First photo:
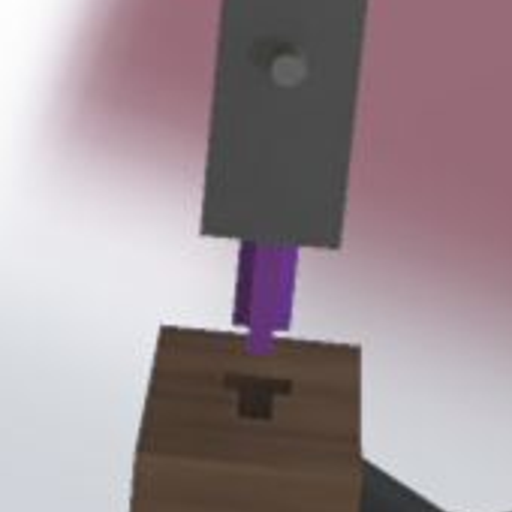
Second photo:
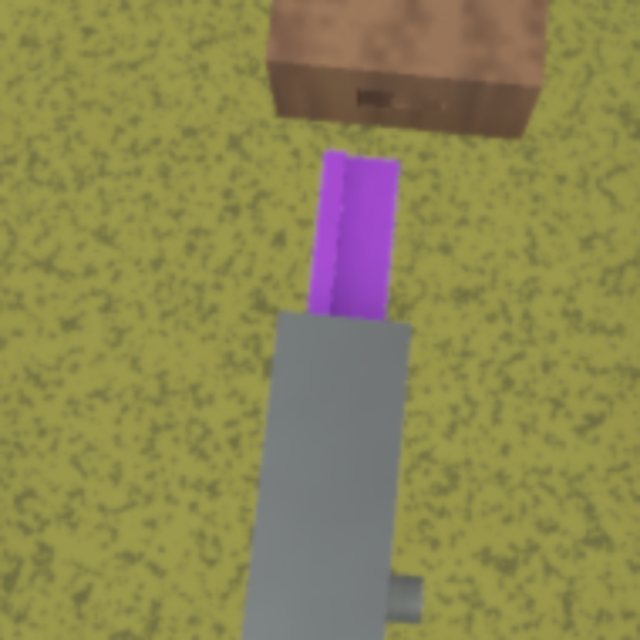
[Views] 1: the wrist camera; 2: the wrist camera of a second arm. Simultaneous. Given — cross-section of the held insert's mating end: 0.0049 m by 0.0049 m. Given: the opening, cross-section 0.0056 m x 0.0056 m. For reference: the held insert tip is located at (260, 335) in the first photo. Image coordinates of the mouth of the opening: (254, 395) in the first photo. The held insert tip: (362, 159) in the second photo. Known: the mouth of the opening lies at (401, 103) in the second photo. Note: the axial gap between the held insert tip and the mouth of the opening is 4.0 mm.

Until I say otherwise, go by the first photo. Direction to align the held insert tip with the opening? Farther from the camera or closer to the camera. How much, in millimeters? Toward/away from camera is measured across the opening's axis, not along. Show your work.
The first photo: tip at (260, 335), opening at (254, 395)
The second photo: tip at (362, 159), opening at (401, 103)
Let g be the gap along the axis, d the offset away from the first photo's camera, and s the offset to the right in the first photo
s ≈ -0.1 mm
In the first photo it looks 4.5 mm out along the axis: 0.83 g + 0.56 d = 4.5
In the second photo it looks -2.2 mm across the axis (right is positive): -1.0 d + 0.01 s = -2.2
Solving: g = 3.9 mm, d = 2.2 mm
Answer: 2.2 mm closer
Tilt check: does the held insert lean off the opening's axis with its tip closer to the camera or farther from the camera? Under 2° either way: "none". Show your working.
Tip at (260, 335)
20 mm back along its center line: (283, 109)
If it were straight, that would be at (283, 109)
The difference has a component of 0.0 px farther from the camera
At about 5.41 px/mm, that's 0.0 / 5.41 = 0.0 mm
Its tail end leans asin(0.0 / 20) = 0° that way
Answer: none
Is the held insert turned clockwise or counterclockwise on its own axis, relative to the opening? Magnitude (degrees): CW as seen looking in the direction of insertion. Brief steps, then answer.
Across its tip, its midline runs from (230, 332) to (289, 338)
Matched to the opening, that would run from (230, 332) to (289, 338)
So it's rolled about 0°
Answer: 0°
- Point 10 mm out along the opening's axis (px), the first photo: (266, 283)
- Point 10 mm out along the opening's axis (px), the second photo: (386, 256)
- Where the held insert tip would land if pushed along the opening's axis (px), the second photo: (368, 100)
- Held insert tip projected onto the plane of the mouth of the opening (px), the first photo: (255, 379)
